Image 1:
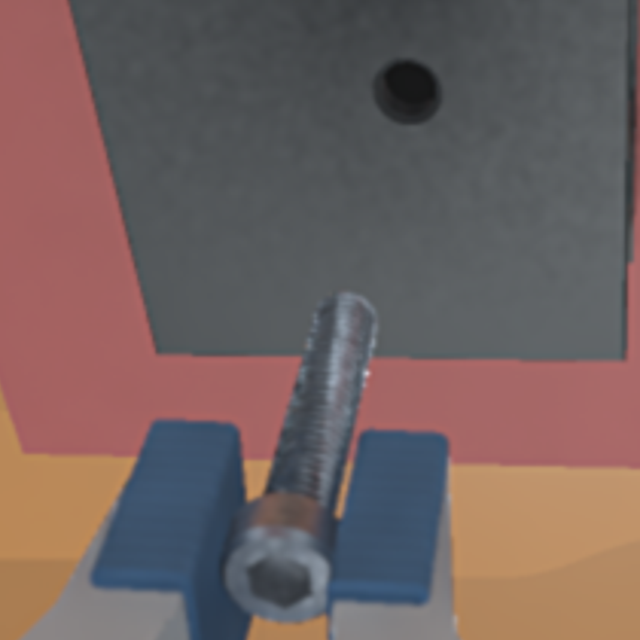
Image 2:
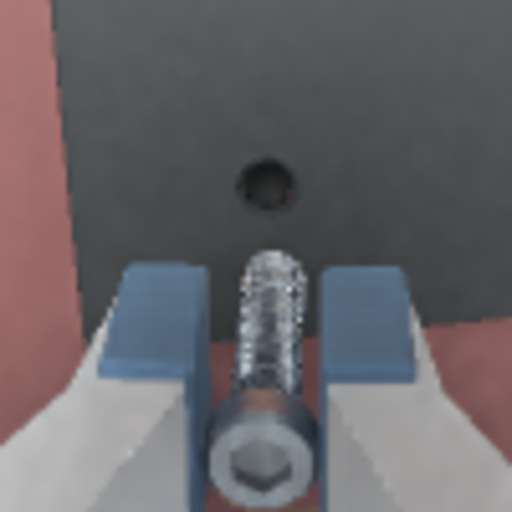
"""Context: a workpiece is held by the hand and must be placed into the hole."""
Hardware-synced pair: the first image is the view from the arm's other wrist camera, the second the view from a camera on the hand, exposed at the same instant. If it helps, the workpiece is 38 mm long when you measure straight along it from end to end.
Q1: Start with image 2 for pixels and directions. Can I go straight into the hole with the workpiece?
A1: Not yet. Tilt the workpiece's back end 3° right and 4° toward the camera, pivoting on its tip. Move the workpiece 2.9 mm away from the camera. Then guide it straight in.
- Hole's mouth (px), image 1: (407, 92)
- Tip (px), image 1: (346, 318)
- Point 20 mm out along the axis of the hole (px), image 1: (378, 180)
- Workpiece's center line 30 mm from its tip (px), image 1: (297, 512)
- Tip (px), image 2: (274, 275)
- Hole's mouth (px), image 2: (268, 187)
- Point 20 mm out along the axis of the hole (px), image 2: (271, 238)
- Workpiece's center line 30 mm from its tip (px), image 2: (264, 416)
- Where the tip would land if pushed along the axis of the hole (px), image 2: (267, 164)
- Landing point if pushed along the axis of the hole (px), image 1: (409, 116)
